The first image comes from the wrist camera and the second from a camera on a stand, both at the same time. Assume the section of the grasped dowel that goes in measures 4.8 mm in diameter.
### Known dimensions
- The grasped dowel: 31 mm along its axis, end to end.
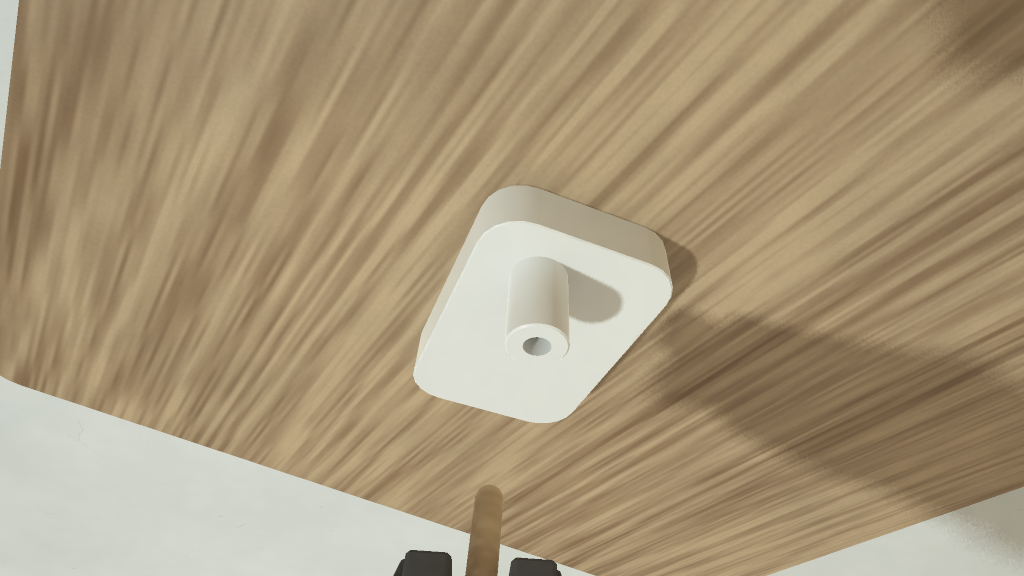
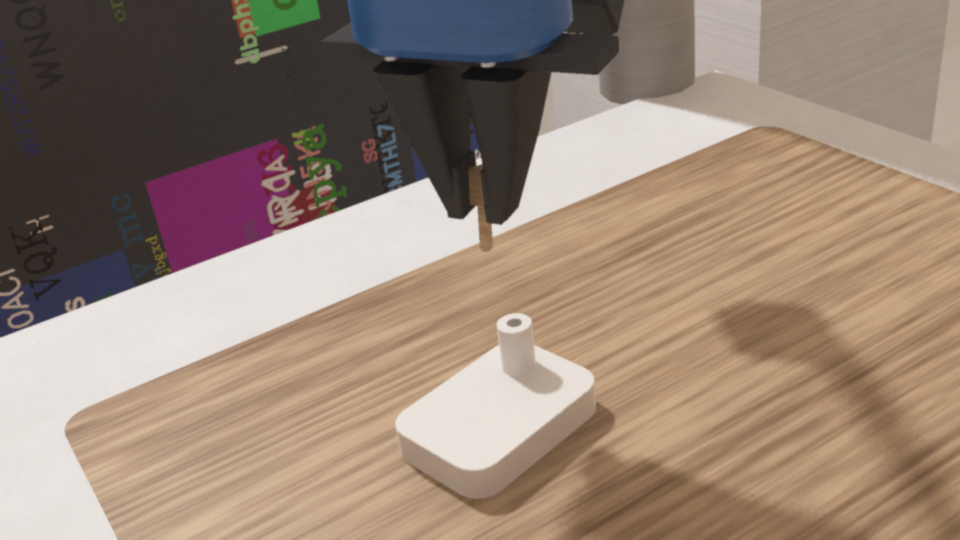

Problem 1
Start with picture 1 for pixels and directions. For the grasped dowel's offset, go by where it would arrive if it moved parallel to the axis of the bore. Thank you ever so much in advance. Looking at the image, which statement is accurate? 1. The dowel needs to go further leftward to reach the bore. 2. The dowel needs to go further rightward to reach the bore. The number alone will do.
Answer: 2
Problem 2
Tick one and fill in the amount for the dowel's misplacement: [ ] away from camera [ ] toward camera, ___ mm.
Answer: Away from camera, 1.2 mm
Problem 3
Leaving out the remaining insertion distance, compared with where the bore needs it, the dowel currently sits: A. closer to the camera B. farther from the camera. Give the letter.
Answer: B
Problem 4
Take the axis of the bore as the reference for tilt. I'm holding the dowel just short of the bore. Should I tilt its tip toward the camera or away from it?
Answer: Toward the camera.
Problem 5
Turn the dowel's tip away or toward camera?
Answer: toward
